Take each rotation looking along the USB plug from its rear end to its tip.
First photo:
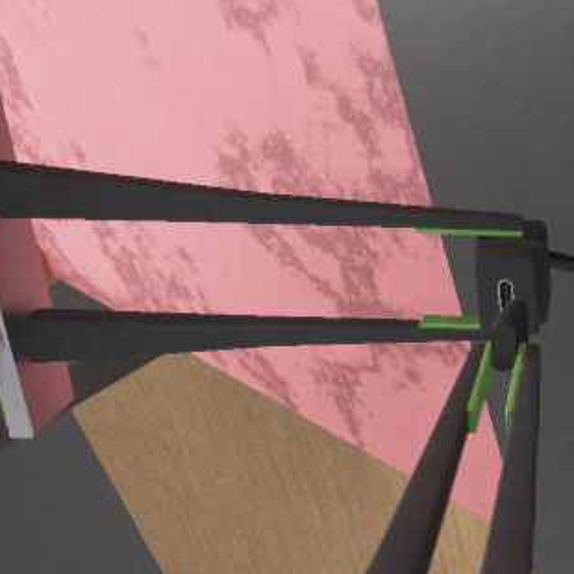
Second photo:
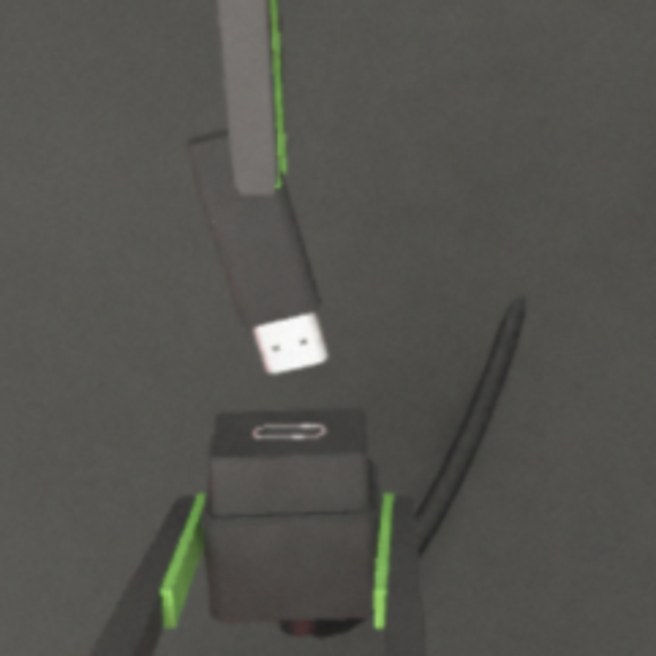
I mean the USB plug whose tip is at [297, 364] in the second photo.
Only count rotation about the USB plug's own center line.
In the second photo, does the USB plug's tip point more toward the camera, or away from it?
away
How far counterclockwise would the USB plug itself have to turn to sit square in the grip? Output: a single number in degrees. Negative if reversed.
0
